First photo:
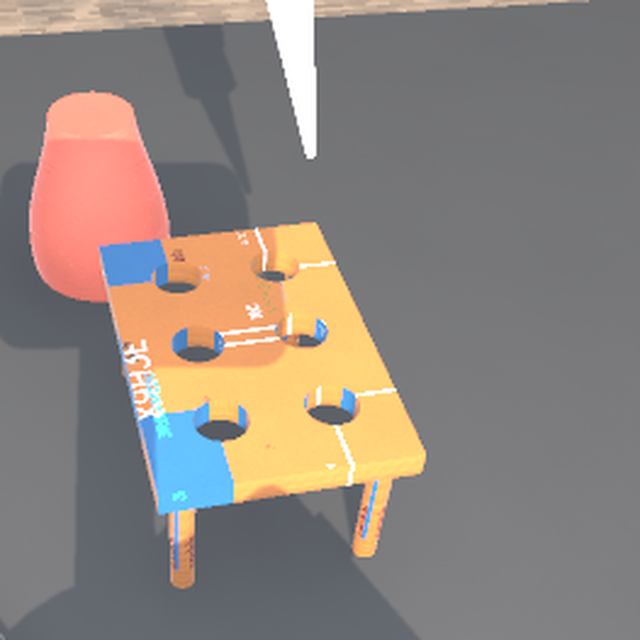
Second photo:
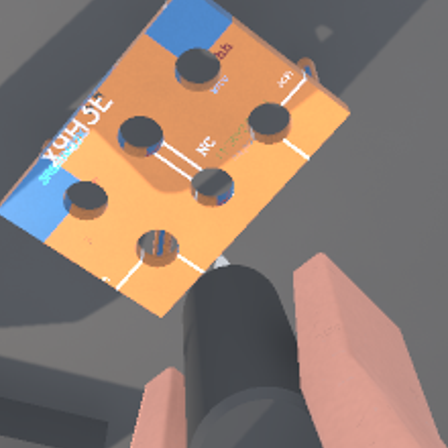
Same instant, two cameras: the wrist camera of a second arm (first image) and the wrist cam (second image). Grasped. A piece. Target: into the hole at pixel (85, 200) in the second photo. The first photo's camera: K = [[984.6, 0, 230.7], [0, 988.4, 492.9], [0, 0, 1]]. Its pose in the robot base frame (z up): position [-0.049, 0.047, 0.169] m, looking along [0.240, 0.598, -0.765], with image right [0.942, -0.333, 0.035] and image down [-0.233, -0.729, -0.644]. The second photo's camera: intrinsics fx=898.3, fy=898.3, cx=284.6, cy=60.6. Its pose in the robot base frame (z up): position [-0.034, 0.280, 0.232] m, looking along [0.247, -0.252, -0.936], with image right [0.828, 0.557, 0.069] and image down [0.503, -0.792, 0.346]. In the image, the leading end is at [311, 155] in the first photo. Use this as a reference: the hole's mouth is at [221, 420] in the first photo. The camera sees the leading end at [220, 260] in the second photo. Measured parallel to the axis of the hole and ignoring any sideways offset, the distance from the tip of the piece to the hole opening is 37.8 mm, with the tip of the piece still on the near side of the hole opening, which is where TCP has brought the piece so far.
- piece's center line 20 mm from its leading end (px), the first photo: [295, 37]
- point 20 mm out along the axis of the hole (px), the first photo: [224, 339]
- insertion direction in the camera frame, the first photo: [-0.03, 0.64, 0.76]
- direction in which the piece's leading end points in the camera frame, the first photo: [0.19, 0.79, 0.58]
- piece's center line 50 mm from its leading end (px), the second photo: [238, 343]
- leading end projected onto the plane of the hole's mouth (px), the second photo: [220, 175]
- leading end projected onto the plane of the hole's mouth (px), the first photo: [294, 318]
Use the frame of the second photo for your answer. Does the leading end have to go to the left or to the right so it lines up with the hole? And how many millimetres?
left, 31.6 mm
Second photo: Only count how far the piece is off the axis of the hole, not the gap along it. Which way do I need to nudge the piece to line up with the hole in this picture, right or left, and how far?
Left, 31.6 mm
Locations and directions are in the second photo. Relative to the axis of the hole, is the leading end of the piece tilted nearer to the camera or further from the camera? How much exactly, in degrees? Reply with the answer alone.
further, 19°
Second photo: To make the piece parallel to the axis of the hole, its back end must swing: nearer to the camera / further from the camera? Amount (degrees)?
further, 19°
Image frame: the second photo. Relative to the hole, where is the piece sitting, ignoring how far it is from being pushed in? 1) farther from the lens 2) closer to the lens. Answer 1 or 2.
2
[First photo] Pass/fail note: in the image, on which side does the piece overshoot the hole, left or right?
Right
